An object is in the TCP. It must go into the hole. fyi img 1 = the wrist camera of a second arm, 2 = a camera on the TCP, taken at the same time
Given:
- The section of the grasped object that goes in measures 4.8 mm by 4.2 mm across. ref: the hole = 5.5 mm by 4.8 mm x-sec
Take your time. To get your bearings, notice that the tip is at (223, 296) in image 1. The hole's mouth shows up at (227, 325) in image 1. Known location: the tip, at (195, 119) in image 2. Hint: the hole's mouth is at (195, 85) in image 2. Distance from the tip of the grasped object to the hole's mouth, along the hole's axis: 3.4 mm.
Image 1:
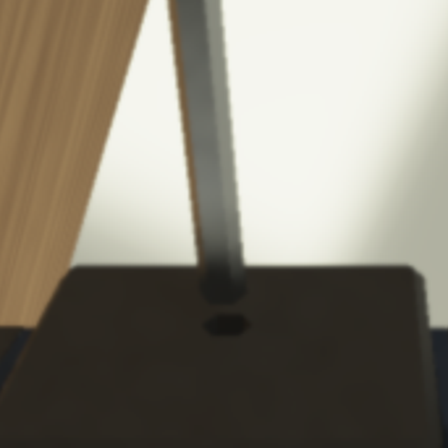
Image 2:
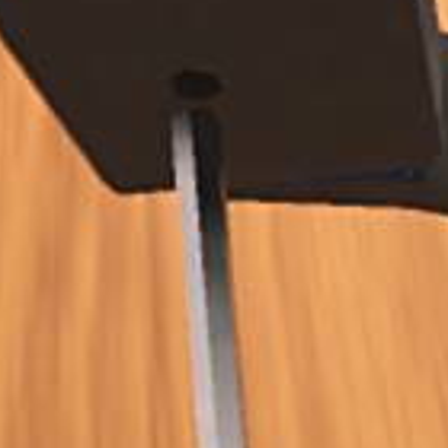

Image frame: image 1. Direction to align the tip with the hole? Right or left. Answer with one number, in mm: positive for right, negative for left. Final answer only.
0.1
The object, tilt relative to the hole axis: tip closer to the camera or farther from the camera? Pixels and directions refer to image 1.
farther
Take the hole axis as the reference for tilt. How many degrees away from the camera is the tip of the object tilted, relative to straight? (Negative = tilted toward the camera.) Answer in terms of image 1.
4°
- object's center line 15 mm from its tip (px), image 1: (210, 159)
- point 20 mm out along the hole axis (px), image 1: (211, 139)
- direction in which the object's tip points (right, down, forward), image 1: [0.00, 0.78, 0.62]
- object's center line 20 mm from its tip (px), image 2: (212, 316)
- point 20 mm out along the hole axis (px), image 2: (196, 282)
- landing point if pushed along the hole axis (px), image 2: (195, 85)
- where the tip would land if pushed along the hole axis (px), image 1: (226, 325)
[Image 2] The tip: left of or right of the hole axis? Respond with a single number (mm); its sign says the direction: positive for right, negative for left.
0.0
